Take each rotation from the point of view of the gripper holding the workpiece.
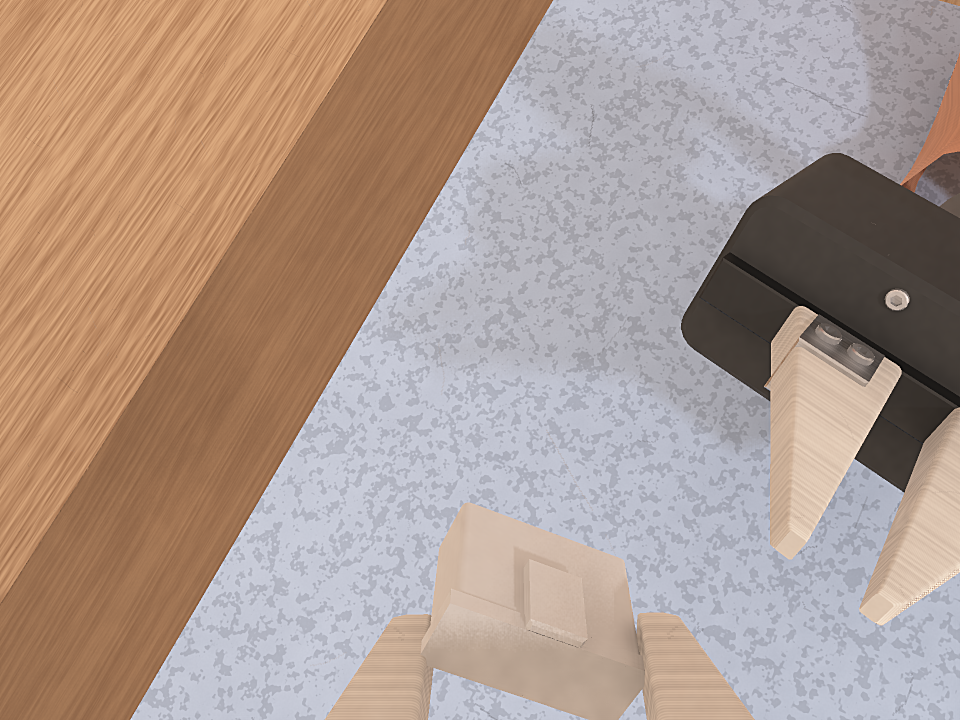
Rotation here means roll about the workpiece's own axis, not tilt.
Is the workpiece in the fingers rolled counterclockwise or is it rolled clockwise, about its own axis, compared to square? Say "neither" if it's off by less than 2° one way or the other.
clockwise
